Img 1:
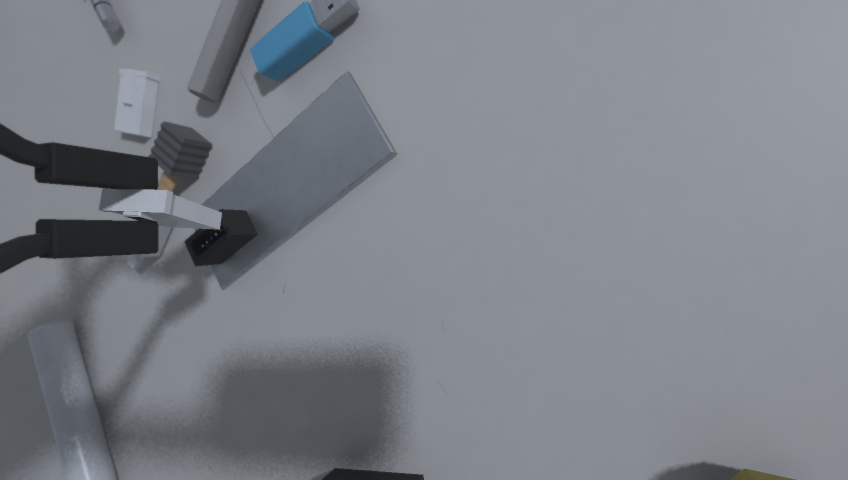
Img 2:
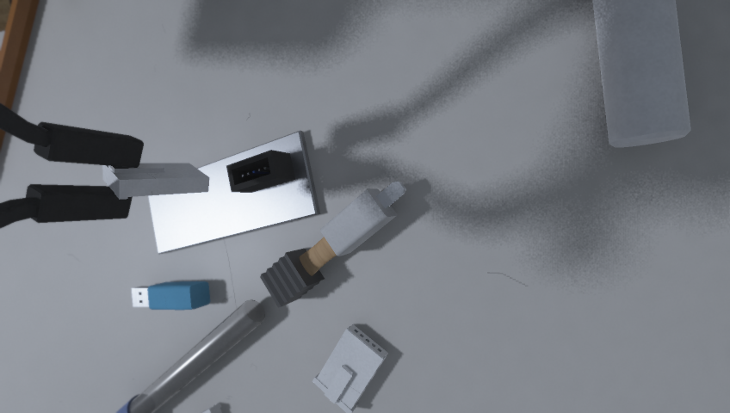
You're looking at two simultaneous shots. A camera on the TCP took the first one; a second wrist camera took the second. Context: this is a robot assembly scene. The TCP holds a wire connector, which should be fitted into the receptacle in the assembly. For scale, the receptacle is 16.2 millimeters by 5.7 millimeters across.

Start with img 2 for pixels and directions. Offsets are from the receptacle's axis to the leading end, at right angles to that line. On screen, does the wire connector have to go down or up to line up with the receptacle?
Up
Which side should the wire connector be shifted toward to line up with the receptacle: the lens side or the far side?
the lens side
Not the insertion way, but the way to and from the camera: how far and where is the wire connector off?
10.9 mm too far from the camera
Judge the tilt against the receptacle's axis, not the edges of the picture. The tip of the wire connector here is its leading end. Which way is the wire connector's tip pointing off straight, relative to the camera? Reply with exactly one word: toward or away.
toward
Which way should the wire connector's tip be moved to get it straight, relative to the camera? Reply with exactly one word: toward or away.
away
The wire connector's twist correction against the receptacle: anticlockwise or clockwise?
The twist correction is anticlockwise.
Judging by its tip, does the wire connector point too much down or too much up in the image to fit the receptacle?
up
